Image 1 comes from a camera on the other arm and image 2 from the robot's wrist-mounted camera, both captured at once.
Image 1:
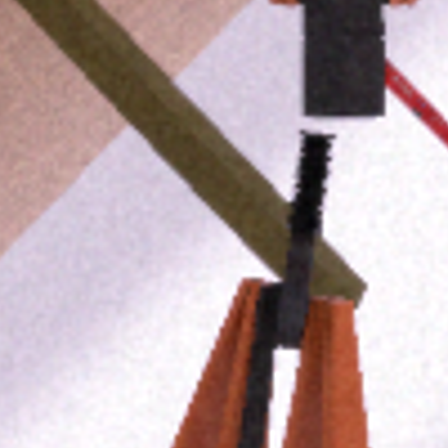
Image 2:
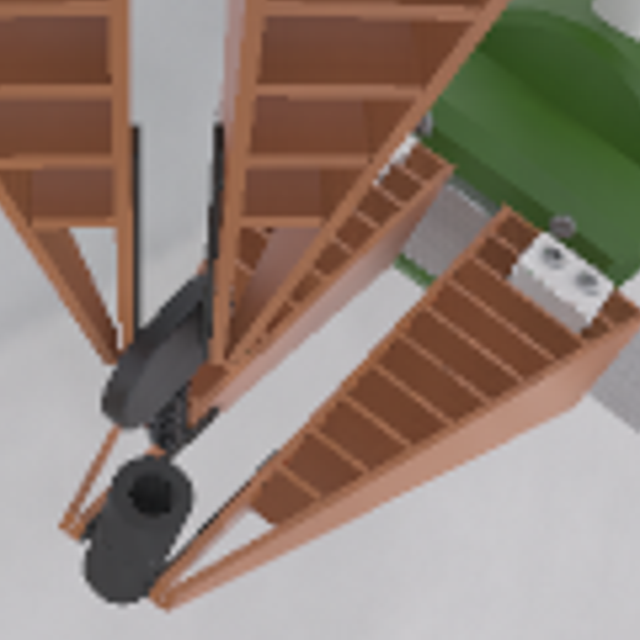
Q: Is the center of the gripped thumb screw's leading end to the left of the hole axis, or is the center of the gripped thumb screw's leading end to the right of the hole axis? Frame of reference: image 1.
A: left

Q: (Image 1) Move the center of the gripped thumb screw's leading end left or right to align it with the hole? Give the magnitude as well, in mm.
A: right, 3.2 mm

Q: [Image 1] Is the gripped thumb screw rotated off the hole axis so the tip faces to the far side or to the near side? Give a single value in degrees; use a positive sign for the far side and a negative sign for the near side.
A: -6

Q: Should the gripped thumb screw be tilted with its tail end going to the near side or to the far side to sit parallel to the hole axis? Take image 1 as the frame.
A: near side

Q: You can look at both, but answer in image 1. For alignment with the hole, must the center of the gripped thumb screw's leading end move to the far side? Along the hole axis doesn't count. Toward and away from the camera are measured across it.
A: yes

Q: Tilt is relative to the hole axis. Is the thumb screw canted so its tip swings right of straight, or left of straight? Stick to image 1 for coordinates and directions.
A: Right

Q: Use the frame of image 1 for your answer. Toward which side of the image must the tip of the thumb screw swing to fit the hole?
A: Left

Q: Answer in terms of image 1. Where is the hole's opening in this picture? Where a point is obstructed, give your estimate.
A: x=343, y=114

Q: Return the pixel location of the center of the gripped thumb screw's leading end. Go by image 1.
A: x=318, y=132

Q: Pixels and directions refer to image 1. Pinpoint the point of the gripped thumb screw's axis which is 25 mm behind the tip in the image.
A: x=289, y=335

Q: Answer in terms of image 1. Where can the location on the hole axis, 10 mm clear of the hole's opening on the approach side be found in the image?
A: x=344, y=193

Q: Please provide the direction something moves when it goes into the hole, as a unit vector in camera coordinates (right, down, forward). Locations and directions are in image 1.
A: [0.00, -0.99, 0.14]

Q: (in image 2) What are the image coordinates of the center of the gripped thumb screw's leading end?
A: x=167, y=432

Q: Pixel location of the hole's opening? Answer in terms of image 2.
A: x=152, y=493

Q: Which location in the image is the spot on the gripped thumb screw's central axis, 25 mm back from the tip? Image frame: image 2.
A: x=170, y=321

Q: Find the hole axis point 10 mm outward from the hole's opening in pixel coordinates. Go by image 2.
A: x=168, y=456

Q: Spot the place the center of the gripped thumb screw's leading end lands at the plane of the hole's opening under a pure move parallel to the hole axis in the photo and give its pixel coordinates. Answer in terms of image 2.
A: x=163, y=443

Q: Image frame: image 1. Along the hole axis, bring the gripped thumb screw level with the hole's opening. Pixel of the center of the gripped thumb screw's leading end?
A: x=318, y=108

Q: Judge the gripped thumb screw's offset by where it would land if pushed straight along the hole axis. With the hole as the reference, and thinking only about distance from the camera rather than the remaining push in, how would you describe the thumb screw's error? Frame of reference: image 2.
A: Further from the camera than the target

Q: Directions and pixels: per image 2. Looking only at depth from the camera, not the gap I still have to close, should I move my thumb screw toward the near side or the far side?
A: Toward the near side.
